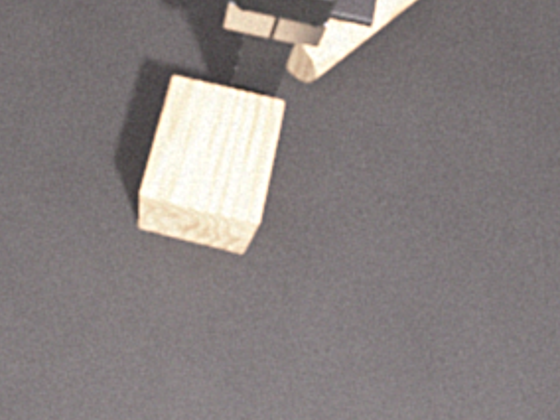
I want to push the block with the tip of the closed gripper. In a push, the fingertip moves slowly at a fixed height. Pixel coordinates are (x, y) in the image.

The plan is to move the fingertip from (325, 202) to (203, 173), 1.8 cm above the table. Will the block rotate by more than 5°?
No.
